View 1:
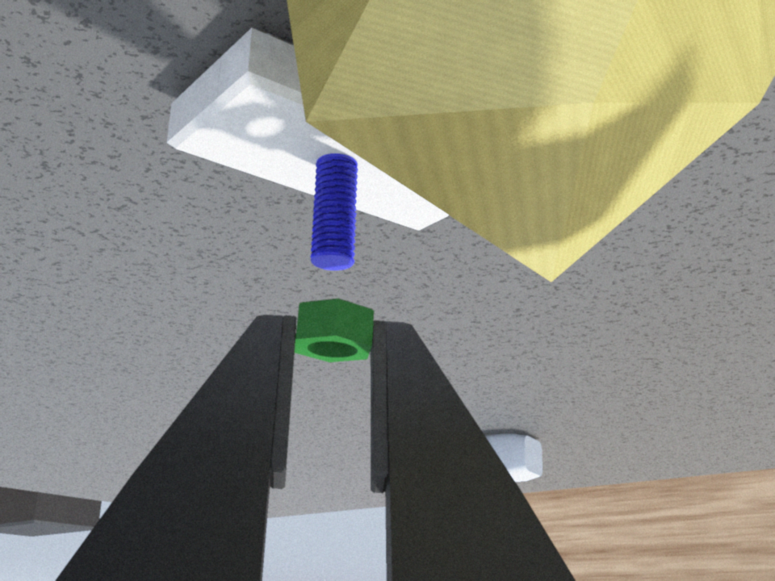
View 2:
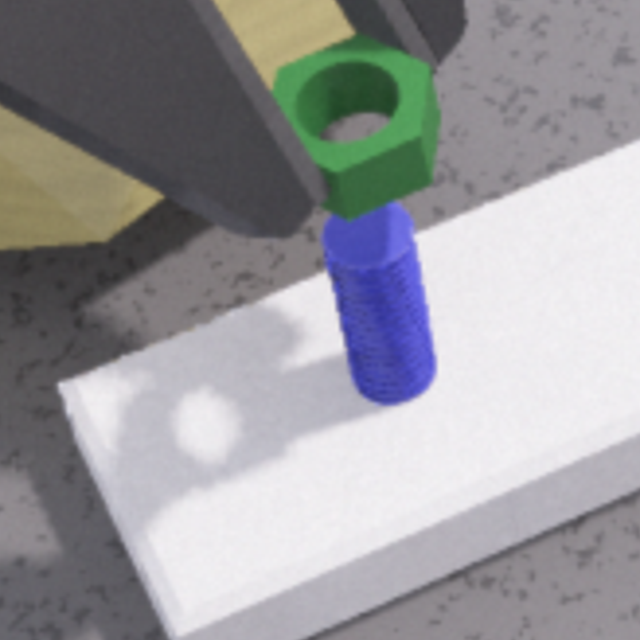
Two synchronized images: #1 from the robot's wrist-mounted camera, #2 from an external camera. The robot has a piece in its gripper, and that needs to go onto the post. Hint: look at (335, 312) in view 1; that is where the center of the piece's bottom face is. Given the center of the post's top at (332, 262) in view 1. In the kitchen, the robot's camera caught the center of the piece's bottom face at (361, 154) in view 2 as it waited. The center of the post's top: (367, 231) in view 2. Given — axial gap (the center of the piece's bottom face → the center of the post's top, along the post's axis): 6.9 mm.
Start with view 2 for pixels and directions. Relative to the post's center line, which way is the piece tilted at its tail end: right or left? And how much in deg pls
left, 2 degrees
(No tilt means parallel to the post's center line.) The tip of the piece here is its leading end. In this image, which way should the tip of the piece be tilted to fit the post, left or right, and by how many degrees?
Left, 2 degrees
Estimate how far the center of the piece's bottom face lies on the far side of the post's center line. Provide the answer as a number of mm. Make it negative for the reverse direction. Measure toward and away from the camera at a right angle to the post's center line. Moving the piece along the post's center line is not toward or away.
0.5
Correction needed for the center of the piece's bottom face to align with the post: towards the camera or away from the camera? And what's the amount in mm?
towards, 0.5 mm
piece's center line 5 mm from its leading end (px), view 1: (332, 348)
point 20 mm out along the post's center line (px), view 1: (324, 410)
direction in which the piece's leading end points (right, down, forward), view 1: [0.06, -0.93, 0.37]
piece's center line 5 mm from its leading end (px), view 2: (347, 102)
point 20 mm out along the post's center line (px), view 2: (325, 20)
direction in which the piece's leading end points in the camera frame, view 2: [0.10, 0.67, 0.74]
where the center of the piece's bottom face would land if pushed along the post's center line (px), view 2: (374, 223)
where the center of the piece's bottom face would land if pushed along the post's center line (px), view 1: (337, 263)
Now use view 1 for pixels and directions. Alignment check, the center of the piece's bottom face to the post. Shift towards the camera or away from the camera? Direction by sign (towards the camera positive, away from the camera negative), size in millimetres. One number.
0.1
